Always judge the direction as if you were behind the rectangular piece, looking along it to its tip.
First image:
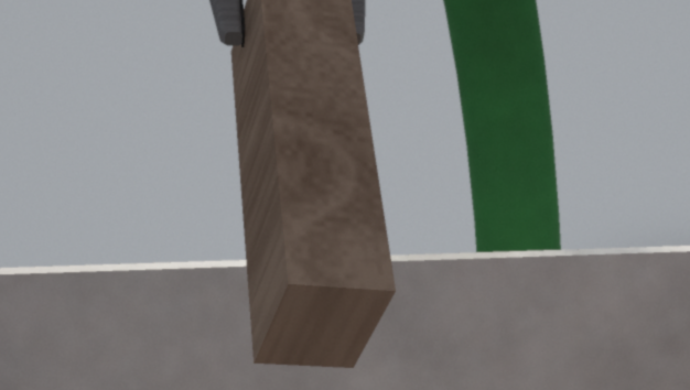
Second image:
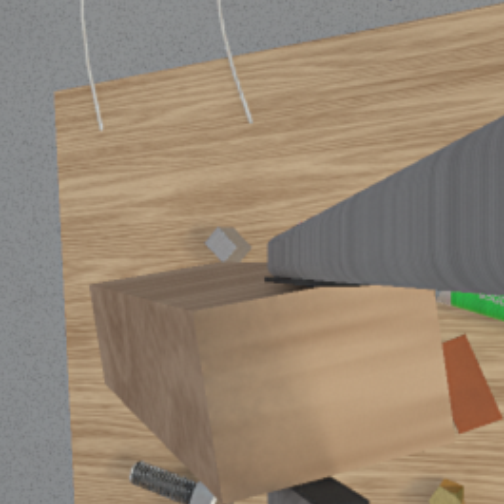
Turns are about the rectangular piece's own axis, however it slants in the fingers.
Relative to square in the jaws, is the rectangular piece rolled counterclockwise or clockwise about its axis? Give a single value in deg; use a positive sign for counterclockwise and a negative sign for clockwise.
9.2
